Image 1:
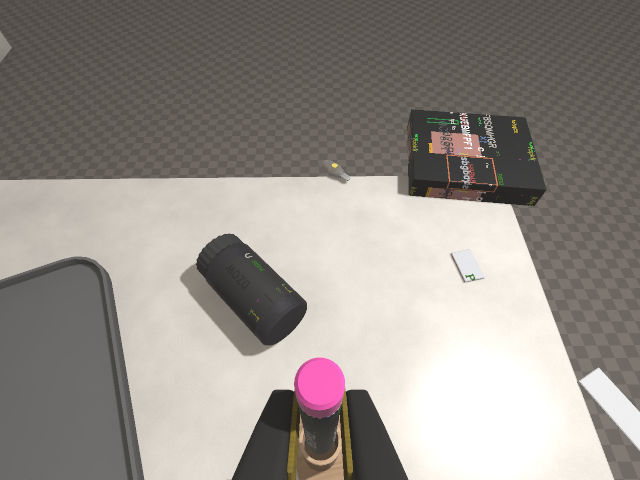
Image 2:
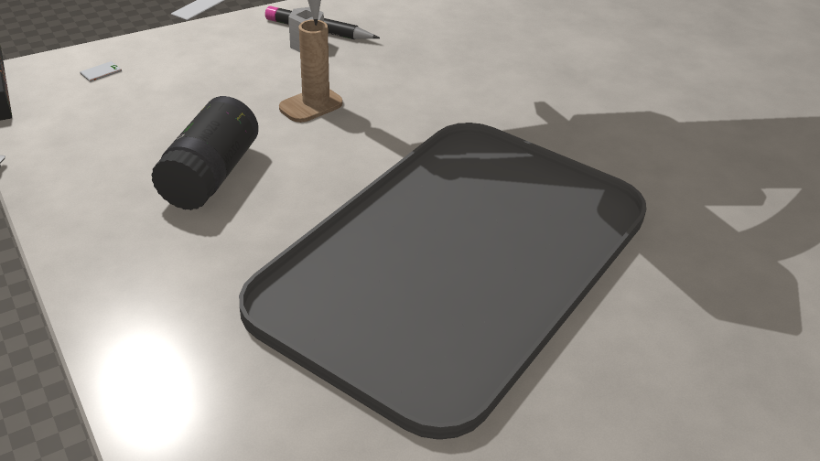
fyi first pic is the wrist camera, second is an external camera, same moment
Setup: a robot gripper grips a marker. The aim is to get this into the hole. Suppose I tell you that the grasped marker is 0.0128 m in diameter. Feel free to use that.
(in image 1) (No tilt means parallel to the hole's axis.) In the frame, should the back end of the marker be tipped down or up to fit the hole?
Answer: down

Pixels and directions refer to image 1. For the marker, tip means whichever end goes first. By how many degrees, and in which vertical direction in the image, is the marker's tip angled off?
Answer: 1.9° down

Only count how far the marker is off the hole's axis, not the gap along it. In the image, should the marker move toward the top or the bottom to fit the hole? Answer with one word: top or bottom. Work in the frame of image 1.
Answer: top

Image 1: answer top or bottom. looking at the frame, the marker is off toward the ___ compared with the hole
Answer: bottom
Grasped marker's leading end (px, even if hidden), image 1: (320, 445)
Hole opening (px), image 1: (320, 439)
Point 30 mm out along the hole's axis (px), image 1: (320, 431)
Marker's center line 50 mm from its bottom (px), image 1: (320, 426)
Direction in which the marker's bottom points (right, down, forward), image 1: [0.00, 0.58, 0.81]
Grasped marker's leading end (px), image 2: (316, 25)
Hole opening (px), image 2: (313, 26)
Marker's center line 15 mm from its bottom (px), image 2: (314, 6)
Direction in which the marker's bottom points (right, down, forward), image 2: [-0.01, 0.75, 0.66]
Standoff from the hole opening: 0.2 mm
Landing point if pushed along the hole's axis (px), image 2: (316, 25)
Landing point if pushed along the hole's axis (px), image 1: (320, 445)

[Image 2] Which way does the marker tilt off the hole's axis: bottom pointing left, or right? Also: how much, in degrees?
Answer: Right, 1.6°

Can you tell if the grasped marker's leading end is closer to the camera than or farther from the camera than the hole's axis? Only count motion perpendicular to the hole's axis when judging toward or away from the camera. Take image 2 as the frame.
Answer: Farther

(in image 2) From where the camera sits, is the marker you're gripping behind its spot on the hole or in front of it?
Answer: Behind
